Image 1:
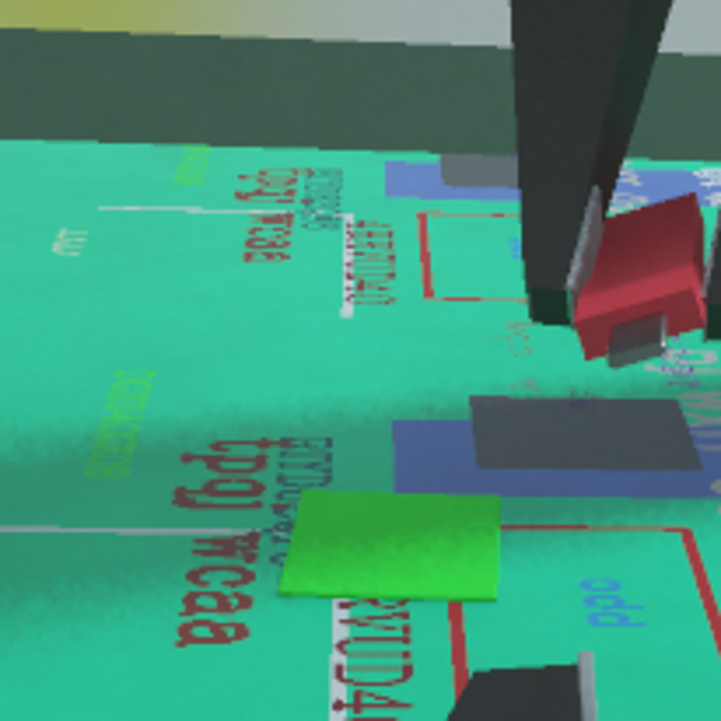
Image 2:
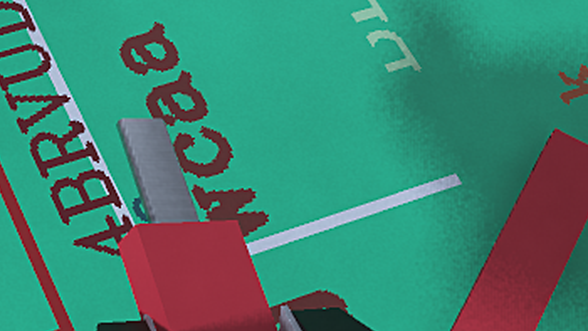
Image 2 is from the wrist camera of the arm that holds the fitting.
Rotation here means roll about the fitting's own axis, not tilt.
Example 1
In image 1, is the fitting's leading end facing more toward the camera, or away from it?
Toward

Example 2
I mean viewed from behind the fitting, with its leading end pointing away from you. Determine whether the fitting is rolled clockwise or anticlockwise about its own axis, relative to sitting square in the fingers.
Clockwise

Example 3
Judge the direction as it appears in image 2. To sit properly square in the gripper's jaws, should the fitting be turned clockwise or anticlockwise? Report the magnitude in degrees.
Anticlockwise, 20 degrees

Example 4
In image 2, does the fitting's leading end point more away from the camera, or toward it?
Away
